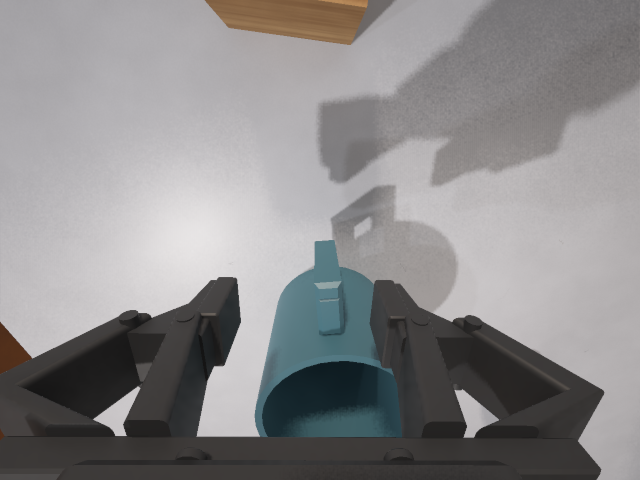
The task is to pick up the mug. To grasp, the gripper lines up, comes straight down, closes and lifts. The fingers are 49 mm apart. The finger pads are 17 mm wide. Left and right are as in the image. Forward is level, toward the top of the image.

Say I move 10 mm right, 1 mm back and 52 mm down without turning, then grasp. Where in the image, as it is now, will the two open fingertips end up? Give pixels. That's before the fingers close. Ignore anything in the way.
(281, 246) and (371, 248)

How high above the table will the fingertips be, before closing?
35 mm

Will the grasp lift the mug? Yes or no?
Yes

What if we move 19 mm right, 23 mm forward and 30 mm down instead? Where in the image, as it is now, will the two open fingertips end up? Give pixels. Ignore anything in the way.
(293, 217) and (404, 219)

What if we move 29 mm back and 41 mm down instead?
(264, 303) and (354, 304)

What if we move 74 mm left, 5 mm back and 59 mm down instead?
(136, 250) and (223, 251)

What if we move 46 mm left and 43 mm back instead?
(140, 387) and (257, 388)
